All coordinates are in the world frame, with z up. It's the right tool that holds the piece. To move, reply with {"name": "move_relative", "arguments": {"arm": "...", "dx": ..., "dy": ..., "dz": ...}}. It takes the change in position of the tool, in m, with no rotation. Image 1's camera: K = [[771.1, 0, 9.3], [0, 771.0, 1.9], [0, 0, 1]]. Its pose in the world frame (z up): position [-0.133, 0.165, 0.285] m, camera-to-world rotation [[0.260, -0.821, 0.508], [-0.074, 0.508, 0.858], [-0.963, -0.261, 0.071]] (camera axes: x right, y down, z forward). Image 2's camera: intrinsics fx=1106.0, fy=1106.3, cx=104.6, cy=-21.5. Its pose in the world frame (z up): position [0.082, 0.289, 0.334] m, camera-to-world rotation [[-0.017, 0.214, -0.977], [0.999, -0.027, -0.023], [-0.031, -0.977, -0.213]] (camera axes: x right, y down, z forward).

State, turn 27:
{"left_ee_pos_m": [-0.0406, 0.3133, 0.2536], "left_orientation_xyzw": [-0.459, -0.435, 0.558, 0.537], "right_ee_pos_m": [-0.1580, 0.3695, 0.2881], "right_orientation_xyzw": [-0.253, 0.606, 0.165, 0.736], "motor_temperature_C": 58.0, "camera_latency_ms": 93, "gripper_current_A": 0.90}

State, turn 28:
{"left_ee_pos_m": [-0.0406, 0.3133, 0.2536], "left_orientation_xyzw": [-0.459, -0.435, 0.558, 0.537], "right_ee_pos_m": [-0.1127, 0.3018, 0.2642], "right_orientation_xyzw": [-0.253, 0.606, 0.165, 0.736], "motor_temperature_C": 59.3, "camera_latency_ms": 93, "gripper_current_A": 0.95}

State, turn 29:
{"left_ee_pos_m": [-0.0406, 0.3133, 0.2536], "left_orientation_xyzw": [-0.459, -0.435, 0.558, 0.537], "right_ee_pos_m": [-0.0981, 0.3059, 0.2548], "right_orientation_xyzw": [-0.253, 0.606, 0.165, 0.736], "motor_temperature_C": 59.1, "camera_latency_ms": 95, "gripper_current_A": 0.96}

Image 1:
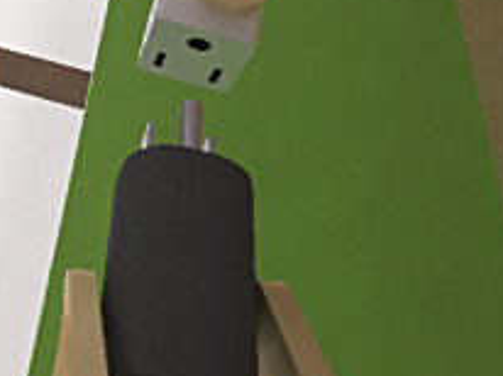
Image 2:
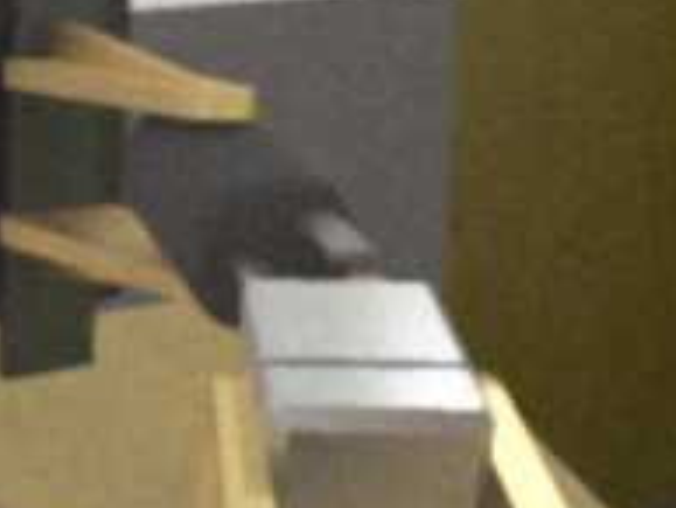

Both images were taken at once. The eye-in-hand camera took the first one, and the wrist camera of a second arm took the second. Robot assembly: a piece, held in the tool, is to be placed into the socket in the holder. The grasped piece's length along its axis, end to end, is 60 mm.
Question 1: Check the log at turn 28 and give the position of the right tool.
[-0.1127, 0.3018, 0.2642]

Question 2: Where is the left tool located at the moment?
[-0.0406, 0.3133, 0.2536]

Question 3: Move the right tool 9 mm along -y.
{"name": "move_relative", "arguments": {"arm": "right", "dx": 0.0000, "dy": -0.0090, "dz": 0.0000}}

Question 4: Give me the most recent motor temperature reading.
59.1 C

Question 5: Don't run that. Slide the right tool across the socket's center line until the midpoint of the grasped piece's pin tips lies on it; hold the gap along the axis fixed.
{"name": "move_relative", "arguments": {"arm": "right", "dx": 0.0001, "dy": -0.0007, "dz": 0.0014}}
